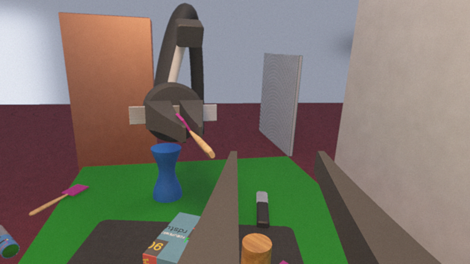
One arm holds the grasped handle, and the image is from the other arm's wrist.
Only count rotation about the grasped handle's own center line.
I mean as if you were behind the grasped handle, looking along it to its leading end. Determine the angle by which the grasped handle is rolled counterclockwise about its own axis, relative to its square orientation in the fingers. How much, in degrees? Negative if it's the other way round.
-31
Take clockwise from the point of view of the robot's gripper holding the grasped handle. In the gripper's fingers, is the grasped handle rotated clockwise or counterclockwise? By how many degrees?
31° clockwise
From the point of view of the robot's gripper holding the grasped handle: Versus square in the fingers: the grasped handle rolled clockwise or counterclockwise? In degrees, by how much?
31° clockwise
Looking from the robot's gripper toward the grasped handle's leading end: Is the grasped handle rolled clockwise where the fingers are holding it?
yes
